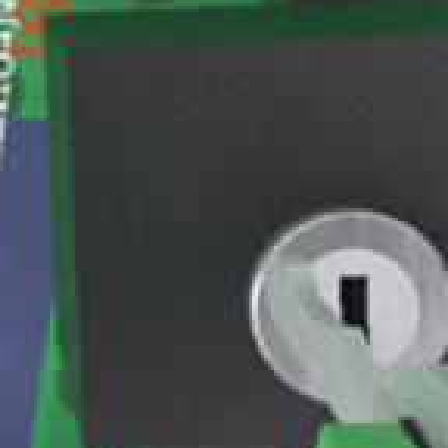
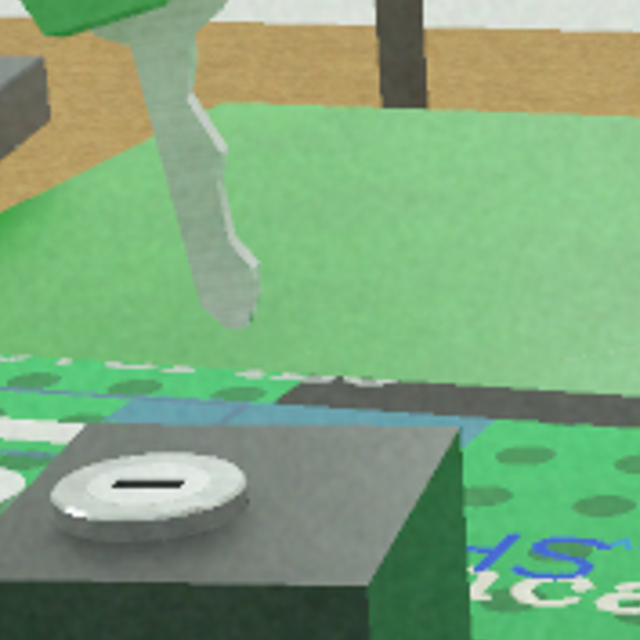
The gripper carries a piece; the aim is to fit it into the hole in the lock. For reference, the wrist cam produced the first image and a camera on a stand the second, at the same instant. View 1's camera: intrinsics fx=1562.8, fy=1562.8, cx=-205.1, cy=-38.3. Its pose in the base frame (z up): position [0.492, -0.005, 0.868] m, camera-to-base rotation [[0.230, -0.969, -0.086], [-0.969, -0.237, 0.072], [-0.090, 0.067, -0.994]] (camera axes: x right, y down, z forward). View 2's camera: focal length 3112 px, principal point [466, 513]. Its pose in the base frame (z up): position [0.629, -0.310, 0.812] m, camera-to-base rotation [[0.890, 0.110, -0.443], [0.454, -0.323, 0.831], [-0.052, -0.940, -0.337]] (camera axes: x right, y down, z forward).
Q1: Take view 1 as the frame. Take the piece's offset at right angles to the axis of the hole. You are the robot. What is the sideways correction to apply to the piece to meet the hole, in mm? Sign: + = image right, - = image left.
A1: +10.9 mm
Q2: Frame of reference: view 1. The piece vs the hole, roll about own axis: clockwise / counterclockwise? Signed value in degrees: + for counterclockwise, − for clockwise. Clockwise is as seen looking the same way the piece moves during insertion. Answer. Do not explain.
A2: -3.5
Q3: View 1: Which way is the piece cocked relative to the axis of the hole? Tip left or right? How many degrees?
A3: Left, 5.1°
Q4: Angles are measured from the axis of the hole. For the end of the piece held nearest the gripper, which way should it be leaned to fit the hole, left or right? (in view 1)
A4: left
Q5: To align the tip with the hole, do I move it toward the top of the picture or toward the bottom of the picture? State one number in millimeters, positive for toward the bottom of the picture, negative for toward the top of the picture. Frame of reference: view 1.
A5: 7.6
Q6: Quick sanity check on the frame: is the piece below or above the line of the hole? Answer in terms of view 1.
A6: Above
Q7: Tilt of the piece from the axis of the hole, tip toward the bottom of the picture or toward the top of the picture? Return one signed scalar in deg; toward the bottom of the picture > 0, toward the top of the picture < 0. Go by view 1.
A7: -8.6
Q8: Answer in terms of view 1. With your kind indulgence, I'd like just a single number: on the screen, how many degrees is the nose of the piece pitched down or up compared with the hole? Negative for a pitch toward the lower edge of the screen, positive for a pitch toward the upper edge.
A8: +8.6°
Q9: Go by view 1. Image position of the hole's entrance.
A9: [354, 310]
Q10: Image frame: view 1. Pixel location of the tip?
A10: [275, 270]
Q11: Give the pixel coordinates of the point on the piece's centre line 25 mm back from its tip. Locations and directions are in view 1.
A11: [372, 402]
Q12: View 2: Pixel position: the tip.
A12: [240, 324]
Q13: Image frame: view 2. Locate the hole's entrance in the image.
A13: [148, 483]
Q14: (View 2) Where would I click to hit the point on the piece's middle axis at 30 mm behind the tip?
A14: [167, 49]
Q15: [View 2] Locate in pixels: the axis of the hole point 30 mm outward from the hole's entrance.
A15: [122, 201]
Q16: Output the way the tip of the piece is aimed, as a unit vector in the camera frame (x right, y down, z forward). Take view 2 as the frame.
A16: [0.22, 0.90, 0.38]
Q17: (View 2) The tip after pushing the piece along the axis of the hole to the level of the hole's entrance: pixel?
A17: [250, 451]
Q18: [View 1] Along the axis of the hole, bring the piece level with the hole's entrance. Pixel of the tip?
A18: [245, 234]
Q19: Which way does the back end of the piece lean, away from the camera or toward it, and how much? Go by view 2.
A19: Toward the camera, 1.9 degrees.
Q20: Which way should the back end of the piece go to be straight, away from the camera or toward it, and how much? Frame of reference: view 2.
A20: Away from the camera, 1.9 degrees.
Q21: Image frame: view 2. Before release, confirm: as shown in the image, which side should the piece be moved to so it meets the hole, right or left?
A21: Left
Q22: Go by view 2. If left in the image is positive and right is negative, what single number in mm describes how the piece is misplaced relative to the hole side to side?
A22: -10.9 mm
